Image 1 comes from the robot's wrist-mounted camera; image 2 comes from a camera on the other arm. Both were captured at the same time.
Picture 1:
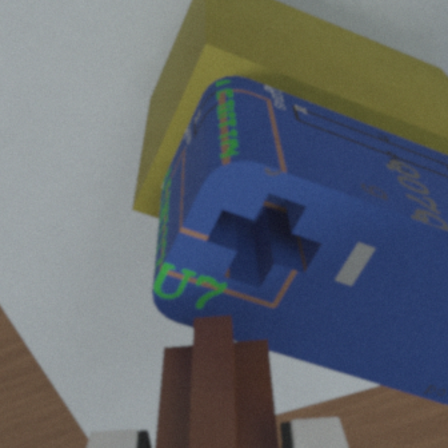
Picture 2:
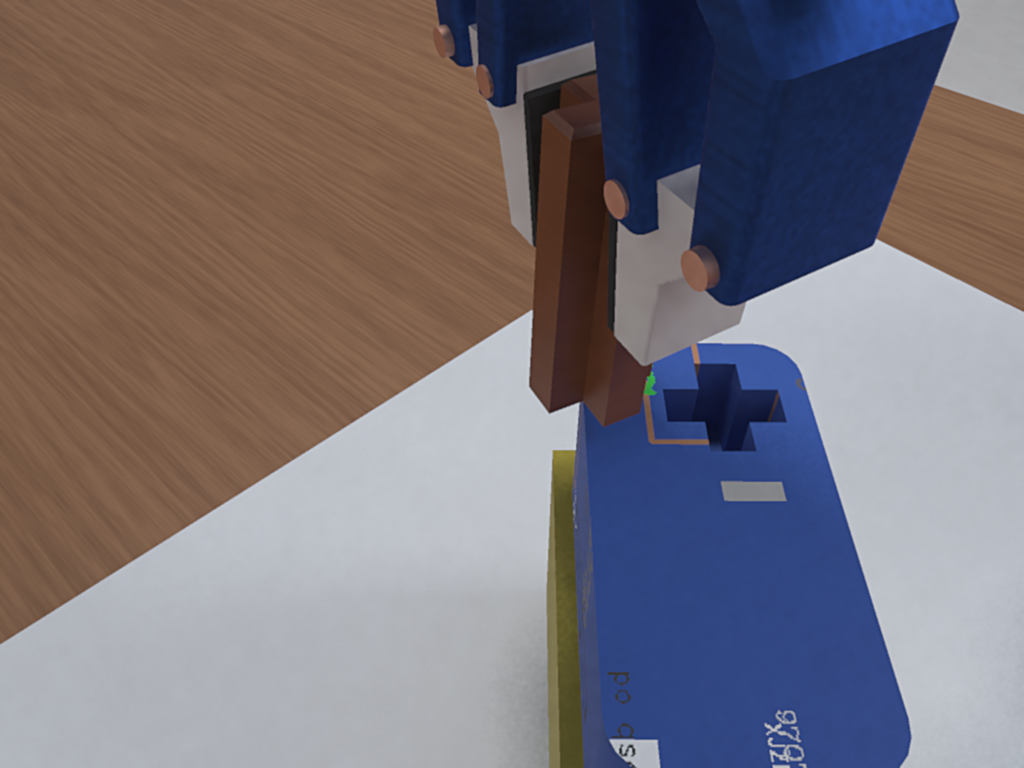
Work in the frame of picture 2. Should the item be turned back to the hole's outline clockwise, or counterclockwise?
clockwise
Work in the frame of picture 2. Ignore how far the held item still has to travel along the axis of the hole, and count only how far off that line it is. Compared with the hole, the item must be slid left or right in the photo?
Right
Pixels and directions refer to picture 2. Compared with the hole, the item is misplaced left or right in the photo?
Left
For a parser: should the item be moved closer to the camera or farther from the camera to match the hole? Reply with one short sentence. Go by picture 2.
It should be moved farther from the camera.
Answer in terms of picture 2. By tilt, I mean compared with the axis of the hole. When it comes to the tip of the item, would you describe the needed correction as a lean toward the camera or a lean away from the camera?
Away
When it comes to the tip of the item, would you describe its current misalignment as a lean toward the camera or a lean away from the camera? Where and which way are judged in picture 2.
Toward
